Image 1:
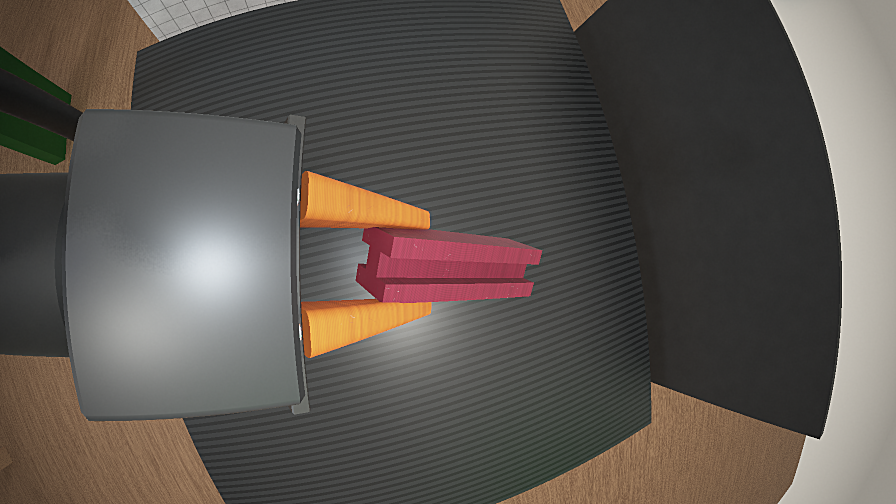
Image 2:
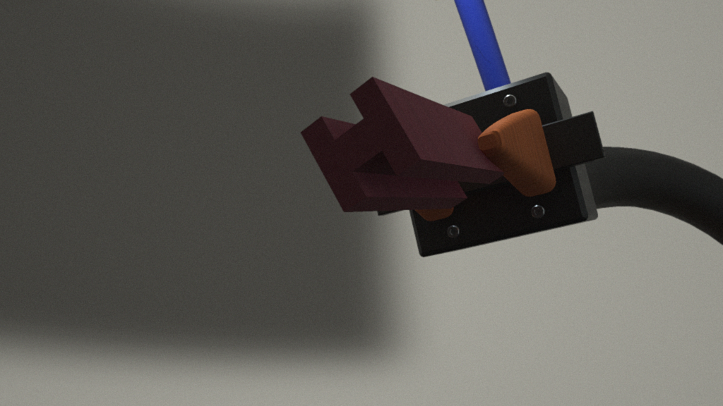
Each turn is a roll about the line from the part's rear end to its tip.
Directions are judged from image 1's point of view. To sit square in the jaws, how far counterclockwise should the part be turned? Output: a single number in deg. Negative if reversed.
18
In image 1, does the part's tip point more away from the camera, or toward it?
Away
